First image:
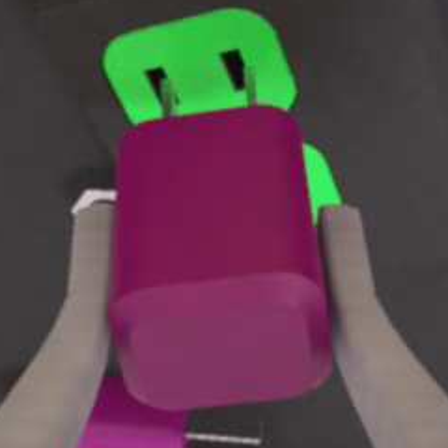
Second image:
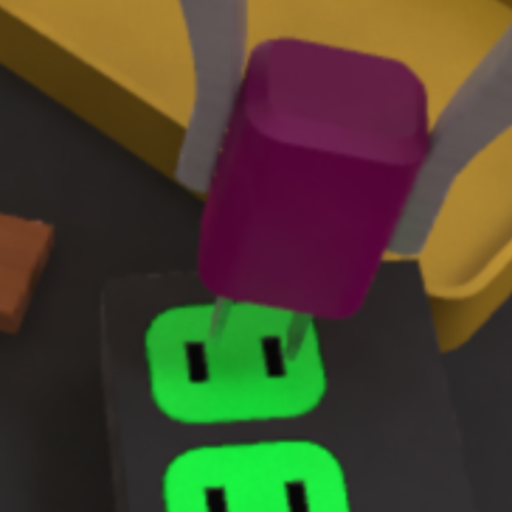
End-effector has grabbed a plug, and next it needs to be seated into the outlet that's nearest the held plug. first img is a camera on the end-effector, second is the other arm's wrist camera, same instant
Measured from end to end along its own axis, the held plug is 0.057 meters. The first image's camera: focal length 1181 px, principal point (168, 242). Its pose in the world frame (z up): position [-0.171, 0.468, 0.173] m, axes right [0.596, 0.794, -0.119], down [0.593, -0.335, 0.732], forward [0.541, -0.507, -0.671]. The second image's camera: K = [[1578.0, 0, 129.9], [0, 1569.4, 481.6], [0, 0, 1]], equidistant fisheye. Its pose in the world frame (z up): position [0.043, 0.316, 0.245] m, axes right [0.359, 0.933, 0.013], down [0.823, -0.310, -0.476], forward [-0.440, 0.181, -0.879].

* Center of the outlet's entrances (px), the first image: (199, 79)
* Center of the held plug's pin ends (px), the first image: (210, 88)
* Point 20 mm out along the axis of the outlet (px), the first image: (185, 166)
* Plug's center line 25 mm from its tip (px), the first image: (215, 189)
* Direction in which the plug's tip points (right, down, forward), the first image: [0.00, -0.66, 0.75]
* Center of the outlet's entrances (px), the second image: (235, 359)
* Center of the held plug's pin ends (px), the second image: (252, 340)
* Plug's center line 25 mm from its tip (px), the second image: (288, 240)
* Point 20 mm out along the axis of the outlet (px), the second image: (244, 288)
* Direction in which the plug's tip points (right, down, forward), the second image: [-0.16, 0.53, 0.83]
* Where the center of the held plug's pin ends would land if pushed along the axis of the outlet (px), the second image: (250, 353)
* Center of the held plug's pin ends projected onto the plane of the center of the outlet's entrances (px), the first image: (212, 71)

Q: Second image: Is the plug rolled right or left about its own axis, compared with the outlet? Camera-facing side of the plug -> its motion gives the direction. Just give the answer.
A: Left

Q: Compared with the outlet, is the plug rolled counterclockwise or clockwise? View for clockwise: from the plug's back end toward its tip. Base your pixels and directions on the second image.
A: Clockwise

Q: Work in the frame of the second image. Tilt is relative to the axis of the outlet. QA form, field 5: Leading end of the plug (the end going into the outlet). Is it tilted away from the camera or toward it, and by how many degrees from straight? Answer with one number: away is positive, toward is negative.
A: -5°

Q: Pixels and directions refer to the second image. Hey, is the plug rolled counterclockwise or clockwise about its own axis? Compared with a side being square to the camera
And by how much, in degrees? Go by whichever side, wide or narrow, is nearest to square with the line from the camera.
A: 13° counterclockwise

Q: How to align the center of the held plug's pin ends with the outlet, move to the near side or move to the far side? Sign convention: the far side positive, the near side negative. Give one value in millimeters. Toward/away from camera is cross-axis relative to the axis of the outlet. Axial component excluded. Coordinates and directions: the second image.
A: -1.4

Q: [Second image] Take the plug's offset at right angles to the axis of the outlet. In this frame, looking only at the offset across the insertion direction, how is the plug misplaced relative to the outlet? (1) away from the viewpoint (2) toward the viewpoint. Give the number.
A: 1

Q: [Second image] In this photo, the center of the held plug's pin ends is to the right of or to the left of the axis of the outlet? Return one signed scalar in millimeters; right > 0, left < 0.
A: 2.3

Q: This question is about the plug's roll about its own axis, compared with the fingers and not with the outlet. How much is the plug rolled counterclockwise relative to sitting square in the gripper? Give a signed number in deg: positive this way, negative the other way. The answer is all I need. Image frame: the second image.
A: 10

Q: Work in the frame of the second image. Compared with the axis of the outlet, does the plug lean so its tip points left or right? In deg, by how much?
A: 8° left

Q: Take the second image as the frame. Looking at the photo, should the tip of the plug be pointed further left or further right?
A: It should be pointed further right.
